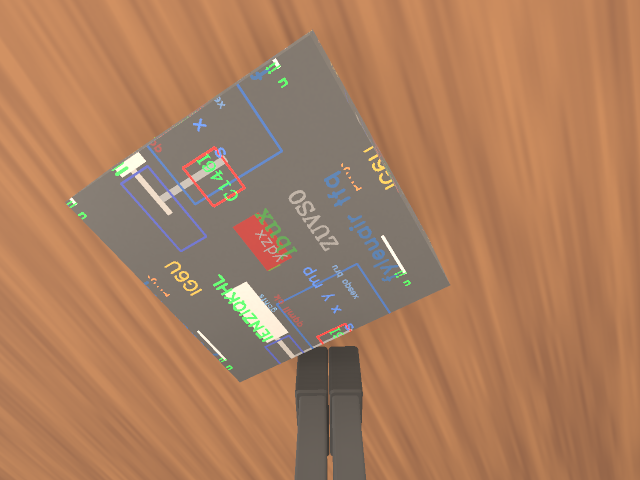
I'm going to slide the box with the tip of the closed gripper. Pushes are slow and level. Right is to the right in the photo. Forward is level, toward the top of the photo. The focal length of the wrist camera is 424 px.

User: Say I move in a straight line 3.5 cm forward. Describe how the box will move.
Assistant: It slides, and turns counterclockwise by about 10° (seen from above).

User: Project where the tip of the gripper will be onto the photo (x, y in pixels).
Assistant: [329, 277]

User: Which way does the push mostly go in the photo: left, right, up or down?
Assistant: up

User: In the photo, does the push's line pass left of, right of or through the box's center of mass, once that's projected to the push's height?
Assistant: Right of it

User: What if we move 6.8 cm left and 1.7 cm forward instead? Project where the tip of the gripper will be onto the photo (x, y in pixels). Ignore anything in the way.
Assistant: [79, 331]

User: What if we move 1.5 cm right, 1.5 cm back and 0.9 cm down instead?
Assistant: [373, 391]
